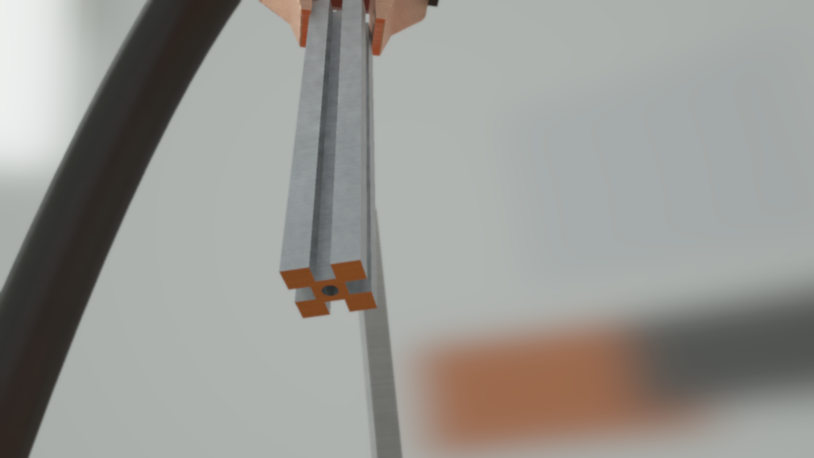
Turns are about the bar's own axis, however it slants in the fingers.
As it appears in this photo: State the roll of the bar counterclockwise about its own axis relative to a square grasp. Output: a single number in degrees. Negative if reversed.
19
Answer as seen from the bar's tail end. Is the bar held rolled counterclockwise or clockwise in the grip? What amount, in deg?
Clockwise, 19°
